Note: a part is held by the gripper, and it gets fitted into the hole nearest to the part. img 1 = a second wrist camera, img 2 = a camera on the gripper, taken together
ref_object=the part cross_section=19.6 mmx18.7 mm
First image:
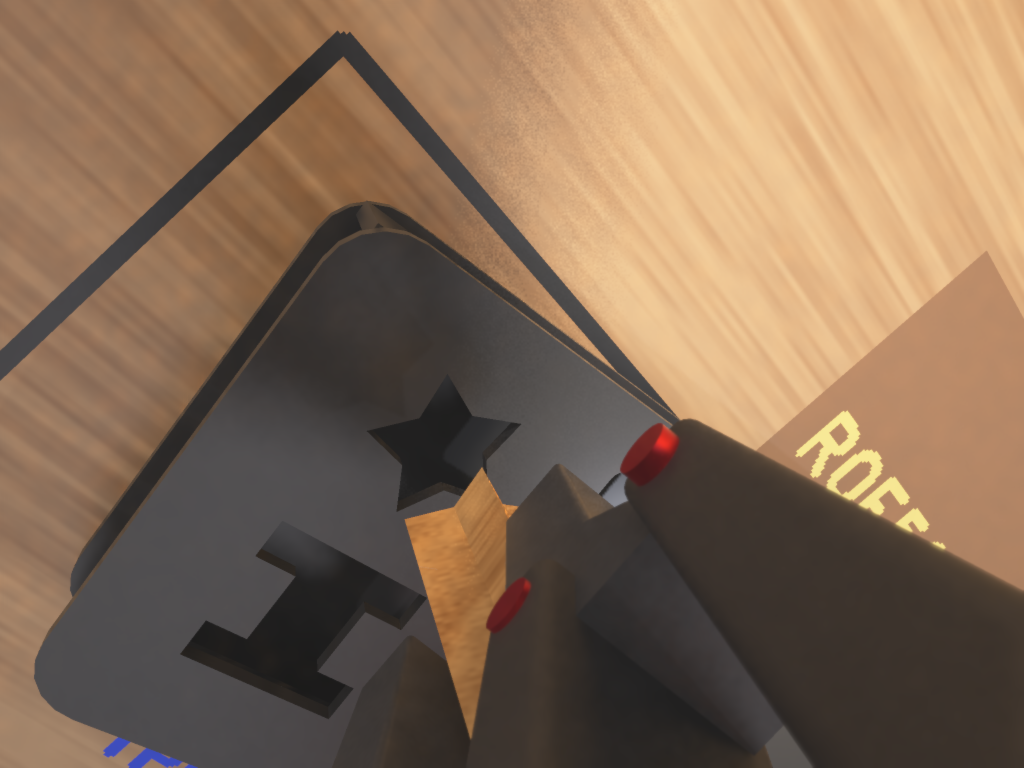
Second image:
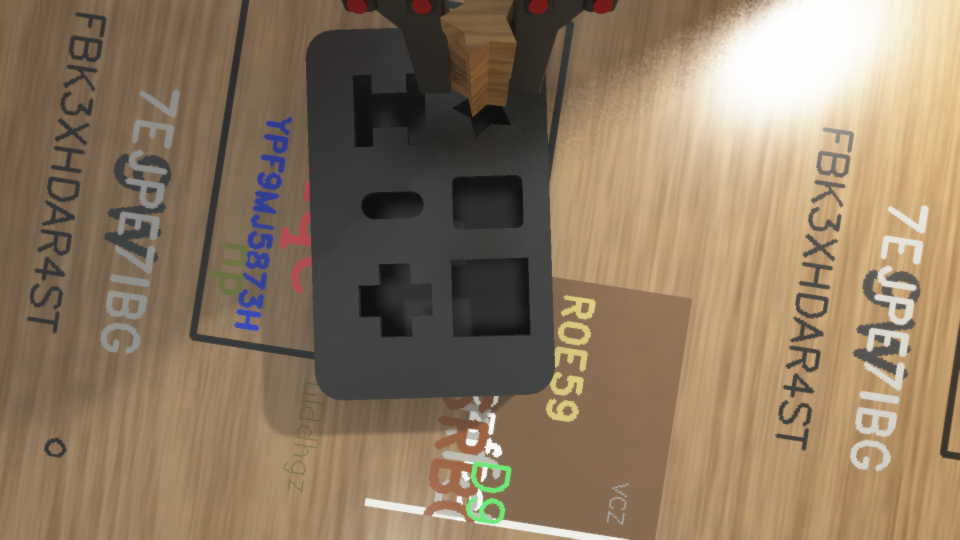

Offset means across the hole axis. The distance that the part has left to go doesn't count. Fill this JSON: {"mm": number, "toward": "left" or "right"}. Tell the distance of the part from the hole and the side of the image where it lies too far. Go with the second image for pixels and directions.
{"mm": 1, "toward": "left"}
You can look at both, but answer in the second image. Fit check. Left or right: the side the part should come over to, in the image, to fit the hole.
Right
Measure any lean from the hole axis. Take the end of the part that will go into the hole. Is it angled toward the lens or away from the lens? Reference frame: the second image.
Away from the lens
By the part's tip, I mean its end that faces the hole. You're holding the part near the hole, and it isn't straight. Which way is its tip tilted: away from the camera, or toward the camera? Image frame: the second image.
away
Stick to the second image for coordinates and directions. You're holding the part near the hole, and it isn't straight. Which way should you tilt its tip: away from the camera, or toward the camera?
toward
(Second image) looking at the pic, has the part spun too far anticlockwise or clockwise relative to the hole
clockwise
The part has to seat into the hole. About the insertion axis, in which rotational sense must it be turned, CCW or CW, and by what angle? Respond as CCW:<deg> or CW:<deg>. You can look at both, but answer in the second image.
CCW:2
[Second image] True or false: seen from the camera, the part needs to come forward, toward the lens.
False
